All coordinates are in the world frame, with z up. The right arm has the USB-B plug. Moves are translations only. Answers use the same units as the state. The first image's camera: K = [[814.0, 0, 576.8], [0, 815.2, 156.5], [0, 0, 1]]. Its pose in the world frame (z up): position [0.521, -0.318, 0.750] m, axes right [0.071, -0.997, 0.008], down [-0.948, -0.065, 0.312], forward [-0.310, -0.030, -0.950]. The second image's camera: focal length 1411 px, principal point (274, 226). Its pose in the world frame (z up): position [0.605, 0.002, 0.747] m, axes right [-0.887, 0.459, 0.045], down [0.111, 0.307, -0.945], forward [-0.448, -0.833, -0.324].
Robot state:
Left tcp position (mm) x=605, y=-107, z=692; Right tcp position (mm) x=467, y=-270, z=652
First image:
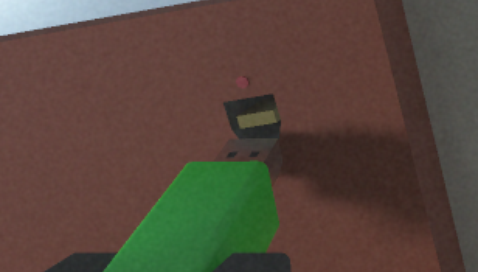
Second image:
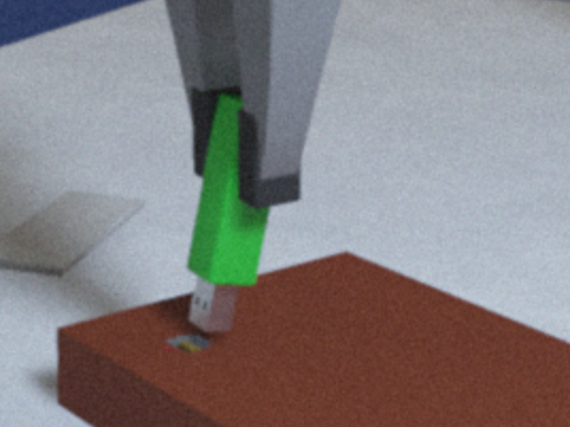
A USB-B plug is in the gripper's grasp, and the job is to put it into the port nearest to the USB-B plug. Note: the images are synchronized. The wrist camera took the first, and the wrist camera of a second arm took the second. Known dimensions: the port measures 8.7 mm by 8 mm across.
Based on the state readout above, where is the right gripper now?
x=467, y=-270, z=652
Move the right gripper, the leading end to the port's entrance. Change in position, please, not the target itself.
x=6, y=1, z=-3
